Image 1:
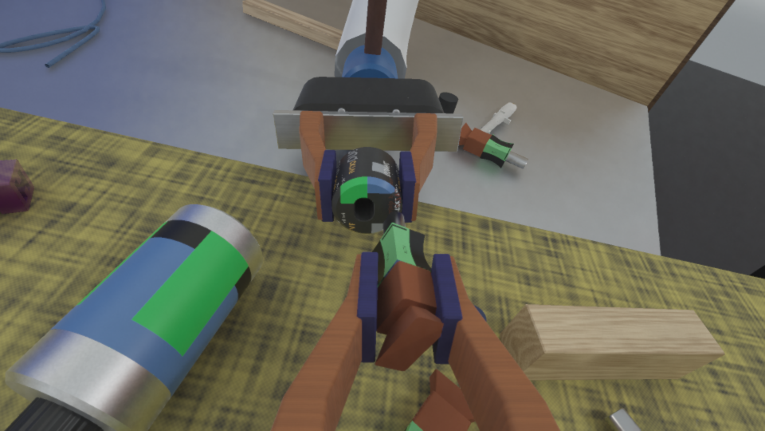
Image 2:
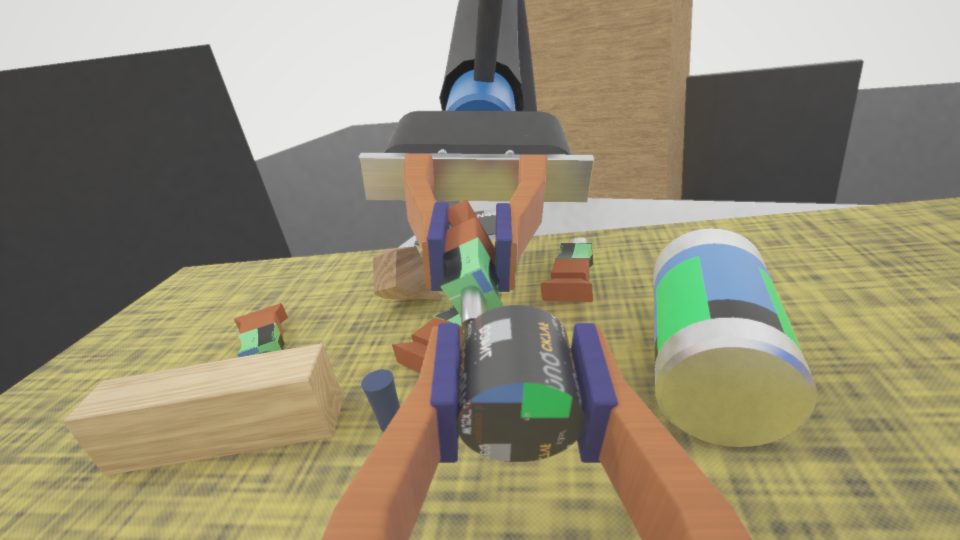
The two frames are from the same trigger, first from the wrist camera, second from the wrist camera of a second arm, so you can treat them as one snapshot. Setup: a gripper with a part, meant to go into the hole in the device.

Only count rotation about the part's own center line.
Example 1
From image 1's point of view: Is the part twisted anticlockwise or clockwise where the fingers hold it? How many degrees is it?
Clockwise, 26°
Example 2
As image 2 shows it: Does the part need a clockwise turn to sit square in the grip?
Yes
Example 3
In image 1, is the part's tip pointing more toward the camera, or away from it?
Away
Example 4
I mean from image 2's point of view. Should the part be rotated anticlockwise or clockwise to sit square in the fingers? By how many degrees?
Clockwise, 26°
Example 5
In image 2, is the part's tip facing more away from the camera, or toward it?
Toward
